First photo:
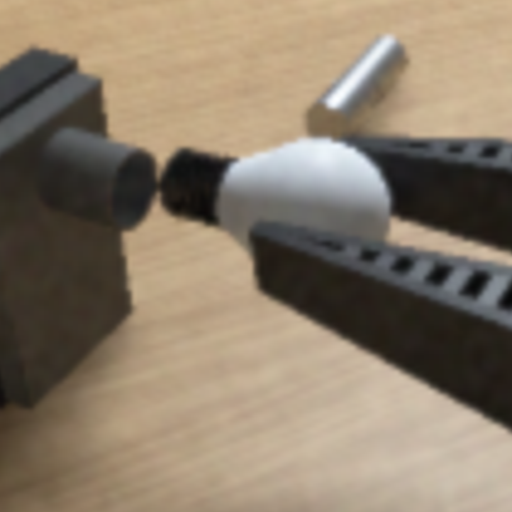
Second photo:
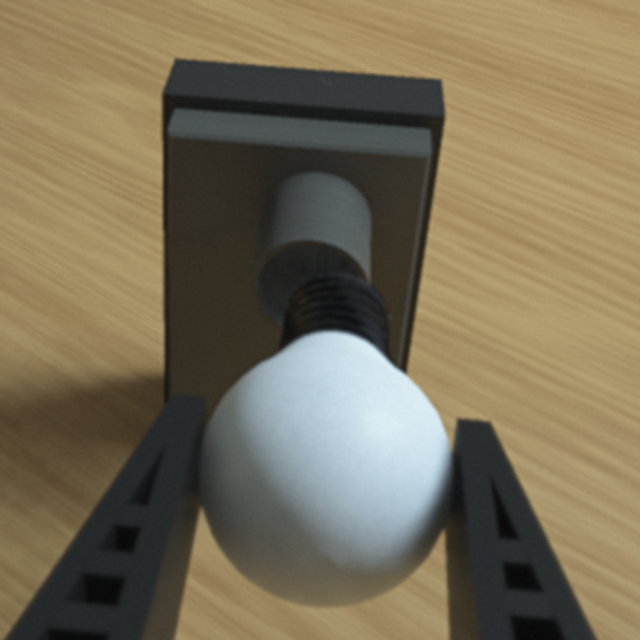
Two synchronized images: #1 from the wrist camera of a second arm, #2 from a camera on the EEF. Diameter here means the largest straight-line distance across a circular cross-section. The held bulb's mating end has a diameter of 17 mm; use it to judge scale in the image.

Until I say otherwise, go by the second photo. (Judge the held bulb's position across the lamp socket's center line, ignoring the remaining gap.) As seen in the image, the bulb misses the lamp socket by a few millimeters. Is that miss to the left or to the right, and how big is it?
To the right, 5 mm

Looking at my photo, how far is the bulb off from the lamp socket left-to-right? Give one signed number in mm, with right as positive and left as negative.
+5 mm

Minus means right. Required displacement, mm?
5 mm

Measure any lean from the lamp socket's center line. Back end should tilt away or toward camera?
away

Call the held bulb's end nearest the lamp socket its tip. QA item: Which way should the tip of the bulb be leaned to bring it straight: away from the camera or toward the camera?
The tip should be leaned 3° toward the camera.

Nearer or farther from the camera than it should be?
nearer
